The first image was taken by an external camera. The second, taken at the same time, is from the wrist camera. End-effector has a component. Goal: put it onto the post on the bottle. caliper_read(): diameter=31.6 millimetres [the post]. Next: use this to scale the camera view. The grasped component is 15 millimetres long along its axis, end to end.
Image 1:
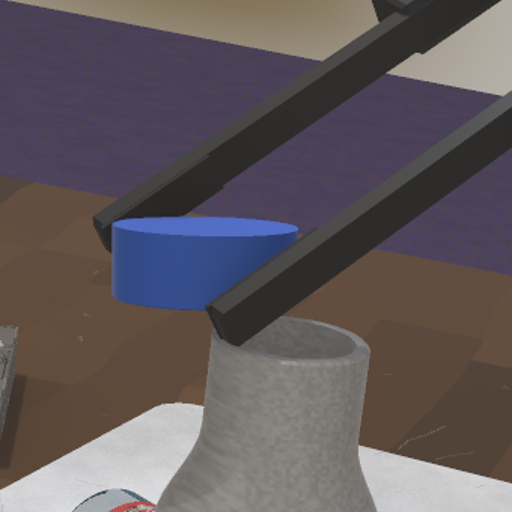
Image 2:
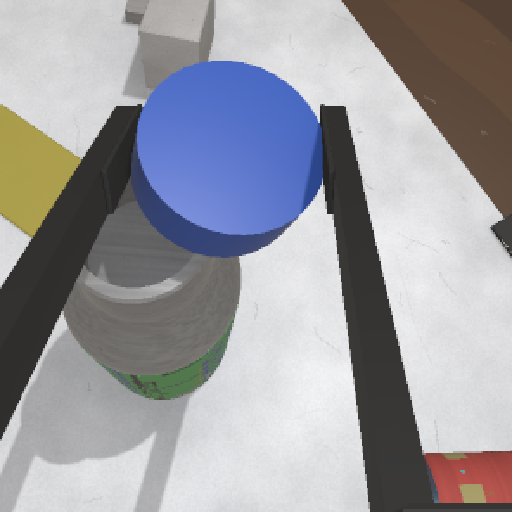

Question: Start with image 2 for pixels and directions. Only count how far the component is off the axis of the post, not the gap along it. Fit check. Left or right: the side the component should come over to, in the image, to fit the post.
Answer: Left

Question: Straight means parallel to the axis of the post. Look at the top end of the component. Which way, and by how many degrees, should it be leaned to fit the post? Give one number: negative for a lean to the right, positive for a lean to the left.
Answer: +10°

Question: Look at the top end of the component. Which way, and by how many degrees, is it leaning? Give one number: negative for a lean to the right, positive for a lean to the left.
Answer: -10°

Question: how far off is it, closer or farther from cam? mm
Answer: farther, 8.0 mm

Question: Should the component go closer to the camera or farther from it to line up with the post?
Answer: Closer

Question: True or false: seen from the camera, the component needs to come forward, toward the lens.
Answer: True

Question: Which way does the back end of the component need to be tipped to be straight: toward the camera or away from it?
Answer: The back end needs to be tipped away from the camera.

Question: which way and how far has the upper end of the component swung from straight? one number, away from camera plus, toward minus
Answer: -2°

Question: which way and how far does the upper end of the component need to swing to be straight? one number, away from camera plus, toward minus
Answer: +2°
